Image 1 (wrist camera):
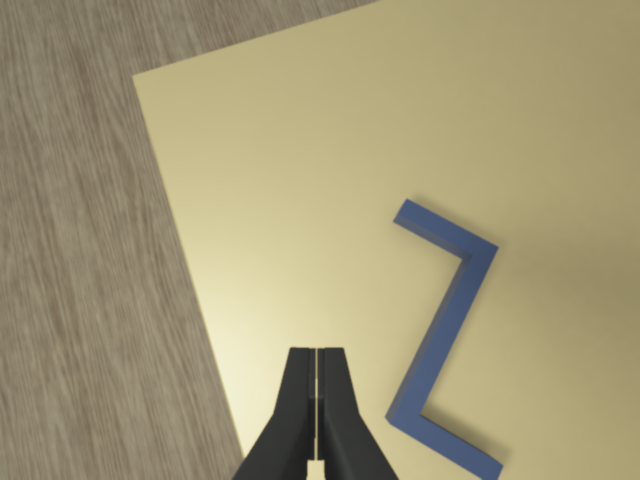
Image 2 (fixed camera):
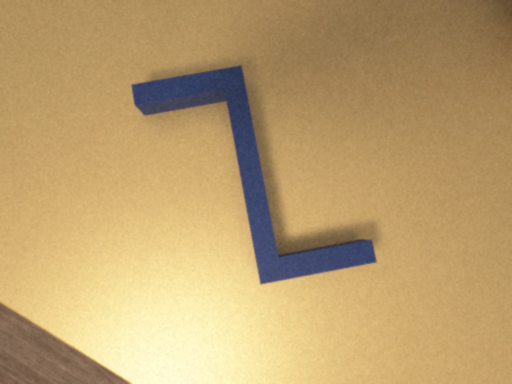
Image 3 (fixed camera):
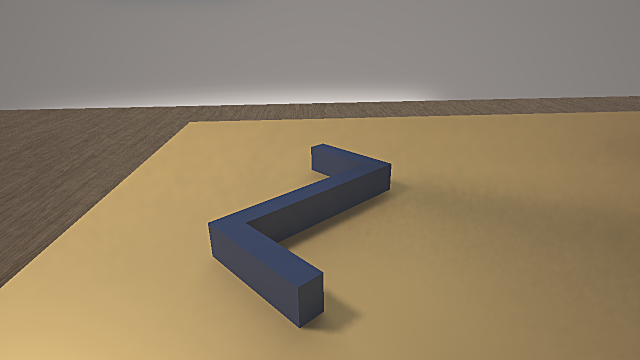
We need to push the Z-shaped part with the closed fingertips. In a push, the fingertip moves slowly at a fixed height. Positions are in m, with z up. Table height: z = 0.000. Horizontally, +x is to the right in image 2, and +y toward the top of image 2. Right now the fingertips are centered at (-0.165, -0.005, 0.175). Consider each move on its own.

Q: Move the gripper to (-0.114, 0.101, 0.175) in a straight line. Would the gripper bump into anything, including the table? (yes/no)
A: no

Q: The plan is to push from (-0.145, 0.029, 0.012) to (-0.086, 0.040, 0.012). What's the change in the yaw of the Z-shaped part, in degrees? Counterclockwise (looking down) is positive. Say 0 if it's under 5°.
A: 19

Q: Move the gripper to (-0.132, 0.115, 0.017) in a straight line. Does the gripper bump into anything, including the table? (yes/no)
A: yes

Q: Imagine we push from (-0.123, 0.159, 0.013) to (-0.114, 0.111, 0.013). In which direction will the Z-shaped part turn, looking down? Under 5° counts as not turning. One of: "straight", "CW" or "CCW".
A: straight

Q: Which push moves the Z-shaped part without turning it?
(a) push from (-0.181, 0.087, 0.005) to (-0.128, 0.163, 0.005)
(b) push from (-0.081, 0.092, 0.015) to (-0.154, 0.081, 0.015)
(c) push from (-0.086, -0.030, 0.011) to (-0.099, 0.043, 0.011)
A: (c)

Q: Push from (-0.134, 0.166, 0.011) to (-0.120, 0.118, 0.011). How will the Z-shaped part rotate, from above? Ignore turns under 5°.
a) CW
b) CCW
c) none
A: c
